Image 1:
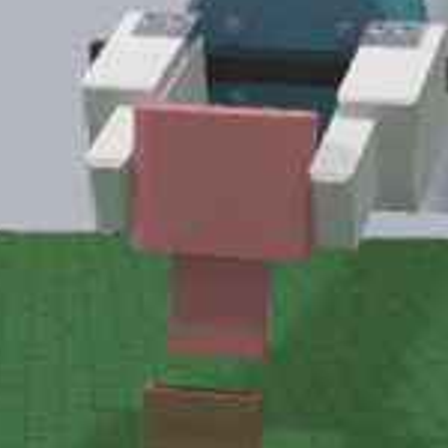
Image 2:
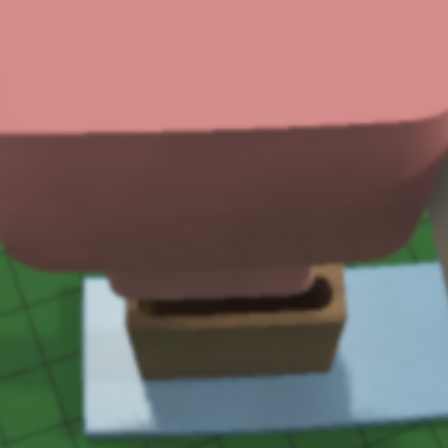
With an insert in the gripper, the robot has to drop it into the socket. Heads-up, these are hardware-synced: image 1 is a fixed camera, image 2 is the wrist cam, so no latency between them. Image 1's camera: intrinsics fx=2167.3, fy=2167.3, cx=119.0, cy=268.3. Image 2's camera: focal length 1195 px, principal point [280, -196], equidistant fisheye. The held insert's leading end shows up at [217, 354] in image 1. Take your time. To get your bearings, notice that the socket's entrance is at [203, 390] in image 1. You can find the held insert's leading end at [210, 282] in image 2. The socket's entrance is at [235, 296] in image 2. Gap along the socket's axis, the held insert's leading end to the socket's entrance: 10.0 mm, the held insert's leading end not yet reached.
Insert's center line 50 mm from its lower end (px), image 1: [222, 172]
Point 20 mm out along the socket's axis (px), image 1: [205, 318]
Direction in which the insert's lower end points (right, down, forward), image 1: [-0.02, 0.98, 0.18]
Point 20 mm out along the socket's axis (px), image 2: [236, 252]
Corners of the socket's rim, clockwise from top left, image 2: [137, 281], [330, 274], [334, 309], [137, 317]
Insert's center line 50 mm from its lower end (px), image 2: [204, 129]
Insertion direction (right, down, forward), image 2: [-0.04, 0.65, 0.75]
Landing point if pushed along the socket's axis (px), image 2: [211, 302]
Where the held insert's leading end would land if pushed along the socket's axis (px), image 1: [215, 390]

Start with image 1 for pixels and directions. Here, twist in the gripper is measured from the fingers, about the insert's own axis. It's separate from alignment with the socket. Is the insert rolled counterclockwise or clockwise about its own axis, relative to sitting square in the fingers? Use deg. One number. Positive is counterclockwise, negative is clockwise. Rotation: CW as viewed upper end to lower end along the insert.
0.0

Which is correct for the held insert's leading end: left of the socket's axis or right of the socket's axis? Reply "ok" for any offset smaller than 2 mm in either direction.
Right

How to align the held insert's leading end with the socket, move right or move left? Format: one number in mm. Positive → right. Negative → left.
-3.5

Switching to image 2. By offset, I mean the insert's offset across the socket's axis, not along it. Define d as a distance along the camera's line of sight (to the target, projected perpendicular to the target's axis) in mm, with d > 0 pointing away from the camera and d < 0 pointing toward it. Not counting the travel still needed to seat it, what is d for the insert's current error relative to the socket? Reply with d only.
-0.9

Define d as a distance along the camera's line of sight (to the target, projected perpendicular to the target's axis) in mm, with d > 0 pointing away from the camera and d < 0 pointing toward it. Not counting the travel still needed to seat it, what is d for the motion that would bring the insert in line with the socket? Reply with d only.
0.9

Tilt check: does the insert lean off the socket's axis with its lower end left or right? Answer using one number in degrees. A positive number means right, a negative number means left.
0.0

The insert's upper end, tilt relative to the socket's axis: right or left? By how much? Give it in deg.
0.0°
